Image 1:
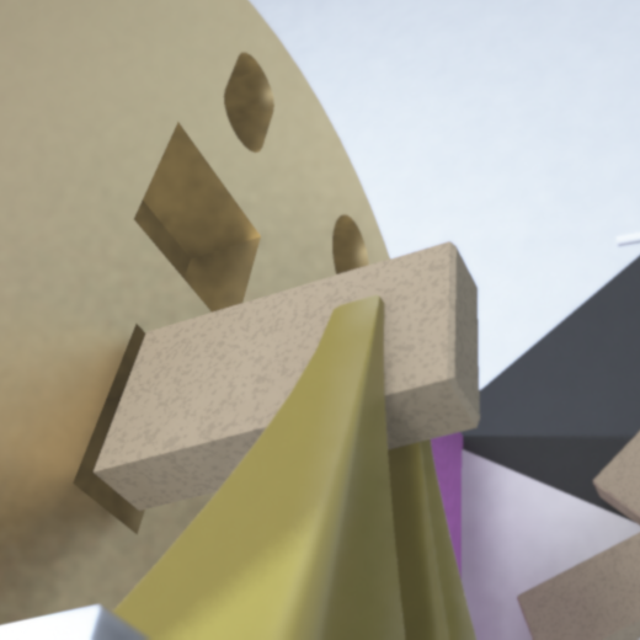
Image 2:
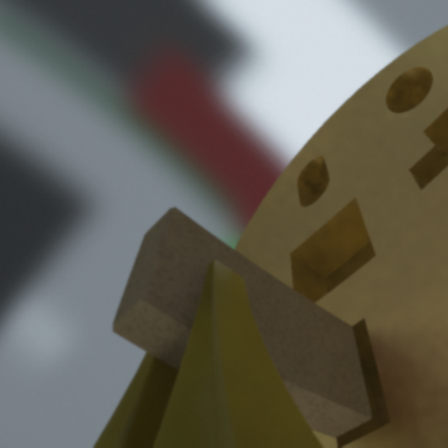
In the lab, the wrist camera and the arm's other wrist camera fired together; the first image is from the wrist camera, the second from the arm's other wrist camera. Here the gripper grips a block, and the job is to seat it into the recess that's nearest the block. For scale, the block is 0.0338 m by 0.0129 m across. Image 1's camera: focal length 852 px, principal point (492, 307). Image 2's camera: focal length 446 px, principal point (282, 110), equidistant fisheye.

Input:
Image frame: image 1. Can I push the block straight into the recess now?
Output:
Yes. It's lined up and straight, so push it straight in.

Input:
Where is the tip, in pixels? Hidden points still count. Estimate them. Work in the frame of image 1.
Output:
(139, 418)

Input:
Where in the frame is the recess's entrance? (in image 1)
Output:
(136, 423)

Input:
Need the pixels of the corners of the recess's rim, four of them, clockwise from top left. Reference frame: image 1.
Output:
(136, 322), (187, 377), (137, 535), (72, 483)

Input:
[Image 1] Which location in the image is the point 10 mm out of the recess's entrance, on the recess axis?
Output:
(181, 411)

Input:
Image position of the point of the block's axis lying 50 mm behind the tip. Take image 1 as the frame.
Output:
(375, 353)

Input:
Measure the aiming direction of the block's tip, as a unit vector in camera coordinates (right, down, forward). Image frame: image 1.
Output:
[-0.94, 0.26, 0.22]

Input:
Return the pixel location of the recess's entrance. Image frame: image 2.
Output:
(352, 380)

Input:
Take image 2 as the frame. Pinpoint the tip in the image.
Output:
(346, 380)

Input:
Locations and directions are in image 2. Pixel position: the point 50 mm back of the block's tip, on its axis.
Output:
(204, 302)

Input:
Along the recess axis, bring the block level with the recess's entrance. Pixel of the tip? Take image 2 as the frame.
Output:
(349, 382)

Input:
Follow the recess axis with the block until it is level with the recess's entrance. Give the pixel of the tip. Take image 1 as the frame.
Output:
(133, 419)

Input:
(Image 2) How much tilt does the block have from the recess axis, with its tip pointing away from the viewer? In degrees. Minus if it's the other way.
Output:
0
